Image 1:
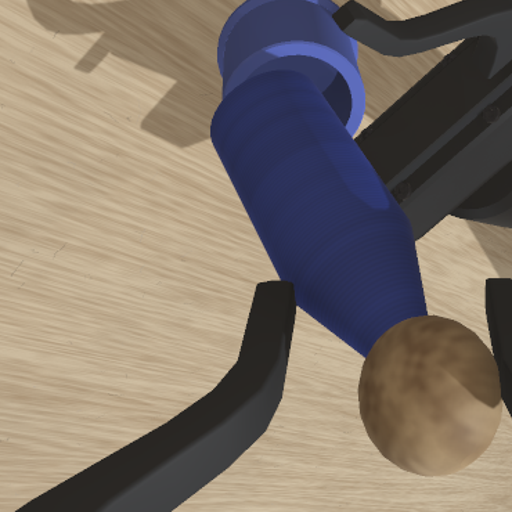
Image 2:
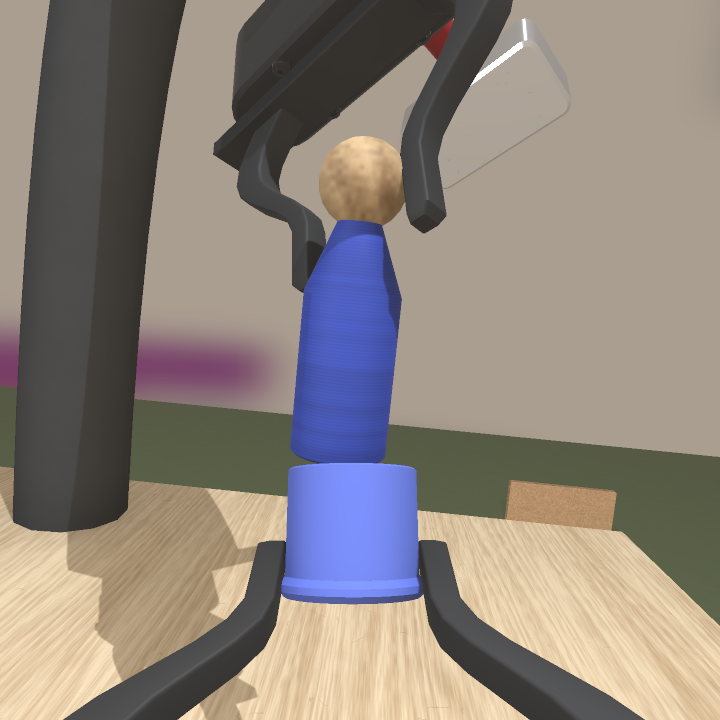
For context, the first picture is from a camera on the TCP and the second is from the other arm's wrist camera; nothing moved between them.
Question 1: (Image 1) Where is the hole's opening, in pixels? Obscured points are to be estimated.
(294, 106)
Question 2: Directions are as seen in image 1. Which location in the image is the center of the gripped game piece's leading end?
(265, 115)
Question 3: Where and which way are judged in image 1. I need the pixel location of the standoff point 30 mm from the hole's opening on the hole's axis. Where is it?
(306, 198)
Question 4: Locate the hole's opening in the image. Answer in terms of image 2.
(352, 469)
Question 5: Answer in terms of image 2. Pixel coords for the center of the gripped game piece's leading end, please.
(337, 452)
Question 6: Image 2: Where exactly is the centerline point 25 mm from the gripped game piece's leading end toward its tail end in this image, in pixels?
(347, 345)
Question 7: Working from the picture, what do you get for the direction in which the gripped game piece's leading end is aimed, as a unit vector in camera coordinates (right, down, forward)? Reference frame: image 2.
[-0.10, 0.99, 0.11]
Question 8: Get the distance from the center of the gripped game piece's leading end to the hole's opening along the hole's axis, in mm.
4
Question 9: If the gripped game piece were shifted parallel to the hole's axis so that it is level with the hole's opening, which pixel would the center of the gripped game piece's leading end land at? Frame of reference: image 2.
(337, 471)
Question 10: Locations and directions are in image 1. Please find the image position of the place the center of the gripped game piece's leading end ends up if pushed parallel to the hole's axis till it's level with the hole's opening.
(265, 104)
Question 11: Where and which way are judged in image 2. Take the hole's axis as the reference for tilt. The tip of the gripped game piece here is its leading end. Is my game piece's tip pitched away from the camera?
Yes.
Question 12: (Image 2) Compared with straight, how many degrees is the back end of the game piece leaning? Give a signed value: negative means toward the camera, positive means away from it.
-23°
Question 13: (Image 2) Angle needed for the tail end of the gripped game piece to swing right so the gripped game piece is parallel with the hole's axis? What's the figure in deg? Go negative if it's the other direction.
-5
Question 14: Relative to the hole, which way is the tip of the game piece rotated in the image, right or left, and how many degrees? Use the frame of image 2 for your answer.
Left, 5 degrees
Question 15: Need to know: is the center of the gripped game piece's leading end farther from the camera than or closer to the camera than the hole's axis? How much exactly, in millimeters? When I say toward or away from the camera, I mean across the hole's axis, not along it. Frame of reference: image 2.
5 mm farther
